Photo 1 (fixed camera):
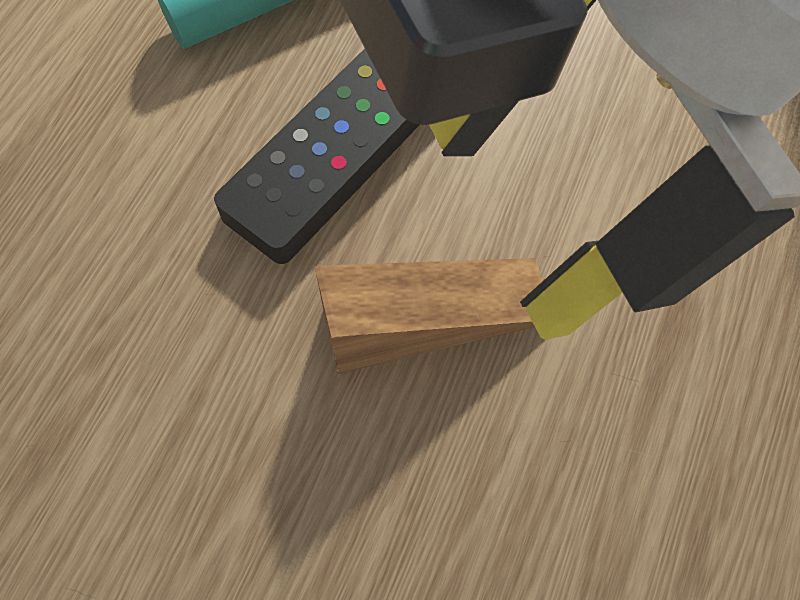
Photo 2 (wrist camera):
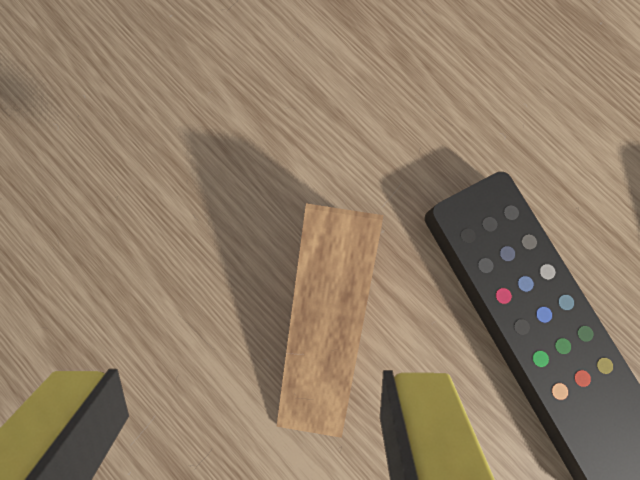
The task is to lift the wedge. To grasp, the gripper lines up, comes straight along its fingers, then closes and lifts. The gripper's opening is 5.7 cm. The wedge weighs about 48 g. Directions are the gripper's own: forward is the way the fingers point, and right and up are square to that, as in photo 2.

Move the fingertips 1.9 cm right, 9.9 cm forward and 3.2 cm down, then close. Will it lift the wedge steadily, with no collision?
Yes.

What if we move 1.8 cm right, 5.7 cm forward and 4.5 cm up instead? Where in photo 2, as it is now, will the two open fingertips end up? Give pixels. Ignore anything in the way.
(240, 146) and (421, 146)

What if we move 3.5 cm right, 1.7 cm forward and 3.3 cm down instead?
(291, 437) and (485, 438)

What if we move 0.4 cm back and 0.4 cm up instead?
(112, 392) and (384, 394)

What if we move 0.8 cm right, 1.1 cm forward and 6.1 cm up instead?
(130, 97) and (433, 96)

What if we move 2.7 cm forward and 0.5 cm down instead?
(172, 337) and (367, 337)
